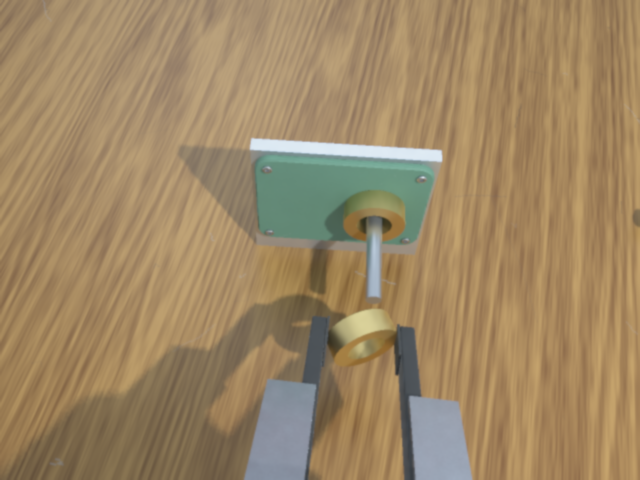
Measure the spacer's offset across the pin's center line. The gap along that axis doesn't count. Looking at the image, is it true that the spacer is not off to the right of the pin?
Yes

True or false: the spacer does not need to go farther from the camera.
False

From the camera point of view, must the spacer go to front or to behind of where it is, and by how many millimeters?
To behind, 2.2 mm

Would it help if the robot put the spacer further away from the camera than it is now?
Yes

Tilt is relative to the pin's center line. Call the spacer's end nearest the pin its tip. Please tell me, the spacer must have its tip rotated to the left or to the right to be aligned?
To the right.

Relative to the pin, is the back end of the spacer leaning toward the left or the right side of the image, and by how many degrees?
Toward the right side, 23 degrees
